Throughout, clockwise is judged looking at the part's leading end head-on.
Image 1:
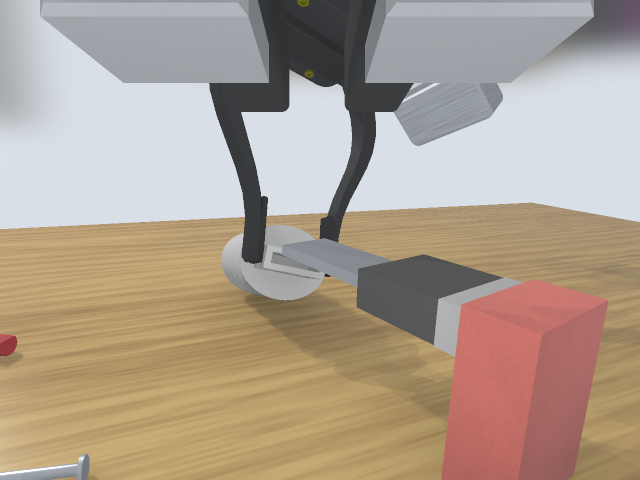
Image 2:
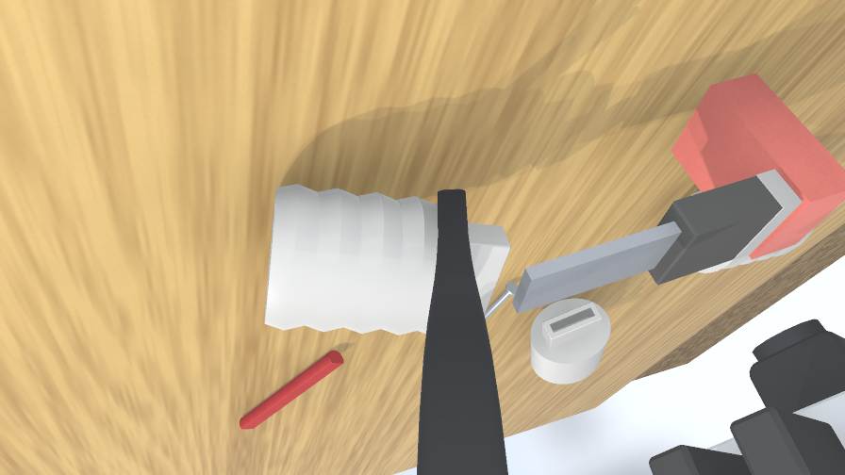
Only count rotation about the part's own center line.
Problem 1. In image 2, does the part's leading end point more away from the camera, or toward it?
Away
